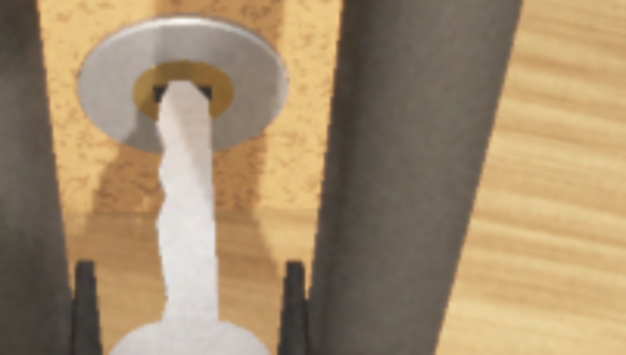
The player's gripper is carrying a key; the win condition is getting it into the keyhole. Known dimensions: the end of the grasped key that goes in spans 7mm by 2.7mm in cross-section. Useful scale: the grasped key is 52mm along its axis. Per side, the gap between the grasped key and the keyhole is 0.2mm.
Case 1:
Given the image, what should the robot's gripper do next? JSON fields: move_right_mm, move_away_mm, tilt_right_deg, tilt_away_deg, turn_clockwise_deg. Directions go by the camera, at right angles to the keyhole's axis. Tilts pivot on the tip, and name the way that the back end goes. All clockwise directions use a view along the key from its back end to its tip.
{"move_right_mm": 0.4, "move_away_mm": 3.4, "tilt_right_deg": -1, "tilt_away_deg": -8, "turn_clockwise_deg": -1}

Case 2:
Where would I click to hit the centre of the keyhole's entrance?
[183, 93]

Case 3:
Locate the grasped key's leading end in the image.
[179, 86]

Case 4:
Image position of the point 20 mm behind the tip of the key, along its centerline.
[184, 230]

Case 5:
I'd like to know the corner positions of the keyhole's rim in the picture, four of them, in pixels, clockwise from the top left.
[153, 86], [212, 84], [212, 100], [154, 102]

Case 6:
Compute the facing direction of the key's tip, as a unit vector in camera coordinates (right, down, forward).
[-0.03, -0.96, 0.28]

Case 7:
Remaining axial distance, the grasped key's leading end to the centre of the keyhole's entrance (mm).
1.8 mm

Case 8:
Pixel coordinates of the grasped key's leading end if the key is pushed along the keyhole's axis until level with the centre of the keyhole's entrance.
[179, 75]

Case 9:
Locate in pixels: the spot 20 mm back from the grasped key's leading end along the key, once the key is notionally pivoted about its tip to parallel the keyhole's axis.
[181, 218]
